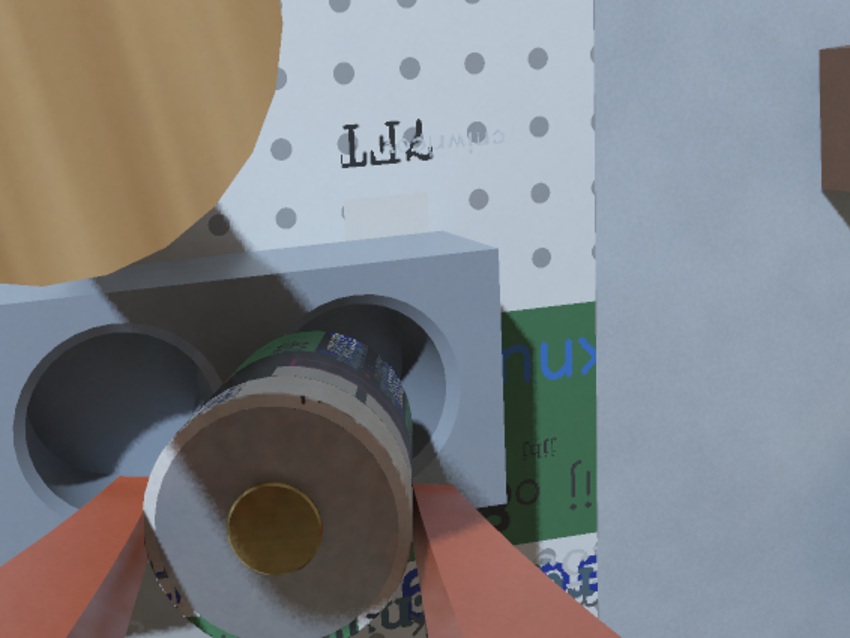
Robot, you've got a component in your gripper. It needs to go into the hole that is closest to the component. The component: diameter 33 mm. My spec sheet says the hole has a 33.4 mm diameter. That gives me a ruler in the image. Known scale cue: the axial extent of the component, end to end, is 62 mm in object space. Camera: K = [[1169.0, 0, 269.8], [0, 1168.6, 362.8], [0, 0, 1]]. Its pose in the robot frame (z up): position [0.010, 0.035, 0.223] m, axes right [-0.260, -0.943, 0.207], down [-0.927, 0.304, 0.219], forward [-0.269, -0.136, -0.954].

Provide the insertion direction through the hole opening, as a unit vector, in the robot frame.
[0.00, 0.00, -1.00]
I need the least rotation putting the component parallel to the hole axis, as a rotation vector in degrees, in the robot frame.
[17, -9, 0]
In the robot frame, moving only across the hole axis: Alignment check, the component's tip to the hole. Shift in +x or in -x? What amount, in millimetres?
0.0 mm
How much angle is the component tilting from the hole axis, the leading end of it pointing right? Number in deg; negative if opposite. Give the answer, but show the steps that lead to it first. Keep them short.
Leading end at [315, 425]
50 mm back along its center line: [284, 503]
If it were straight, that would be at [408, 528]
The difference has a component of 119.0 px left
At about 7.41 px/mm, that's 119.0 / 7.41 = 16.1 mm
Its back end leans asin(16.1 / 50) = 19° that way, so its leading end points right
Answer: +19
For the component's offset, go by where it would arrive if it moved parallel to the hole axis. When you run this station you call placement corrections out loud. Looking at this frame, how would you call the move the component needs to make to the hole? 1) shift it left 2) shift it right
2
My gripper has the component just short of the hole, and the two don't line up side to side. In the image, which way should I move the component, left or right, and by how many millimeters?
Right, 10.0 mm
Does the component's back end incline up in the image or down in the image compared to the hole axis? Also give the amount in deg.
Up, 4°
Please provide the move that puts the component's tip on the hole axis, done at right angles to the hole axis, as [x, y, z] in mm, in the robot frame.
[0.0, -10.4, 0.0]
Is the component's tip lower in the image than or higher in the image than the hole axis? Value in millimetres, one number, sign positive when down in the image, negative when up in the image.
+2.8
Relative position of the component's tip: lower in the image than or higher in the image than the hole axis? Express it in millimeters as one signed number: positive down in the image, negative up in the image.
+2.8
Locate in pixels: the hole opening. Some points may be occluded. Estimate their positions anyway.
[361, 397]
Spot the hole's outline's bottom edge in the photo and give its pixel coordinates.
[359, 486]
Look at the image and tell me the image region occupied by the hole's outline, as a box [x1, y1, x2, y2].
[270, 305, 449, 486]
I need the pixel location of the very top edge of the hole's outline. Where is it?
[362, 305]
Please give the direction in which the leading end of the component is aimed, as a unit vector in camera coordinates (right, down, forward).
[0.12, -0.15, 0.98]
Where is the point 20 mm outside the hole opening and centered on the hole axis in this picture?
[396, 428]
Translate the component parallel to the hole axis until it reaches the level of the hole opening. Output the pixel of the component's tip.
[306, 415]
